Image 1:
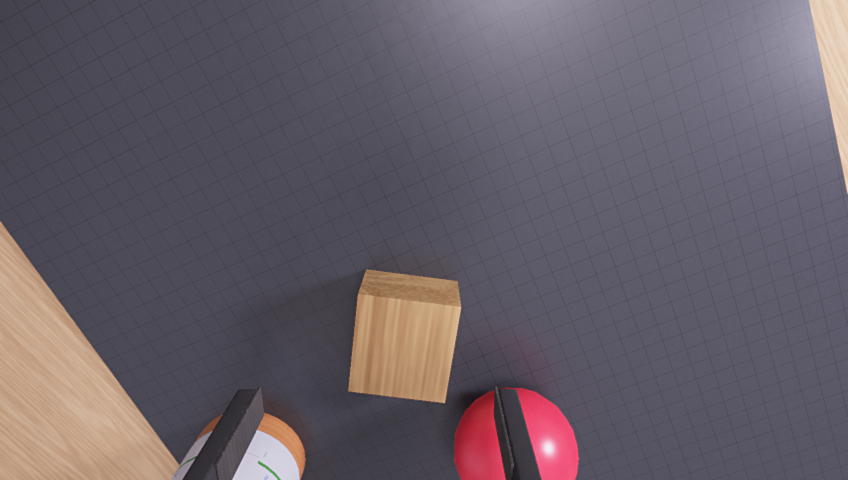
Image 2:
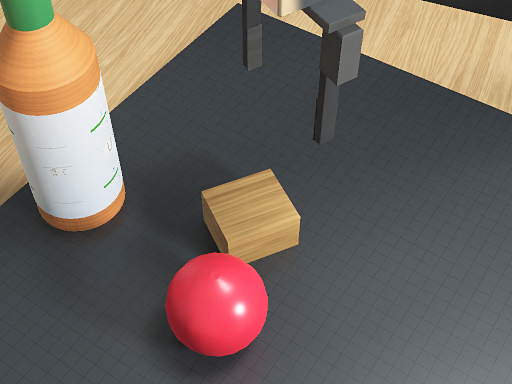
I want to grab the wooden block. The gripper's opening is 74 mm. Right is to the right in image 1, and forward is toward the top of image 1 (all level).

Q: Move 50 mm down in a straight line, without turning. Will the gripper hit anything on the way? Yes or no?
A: No
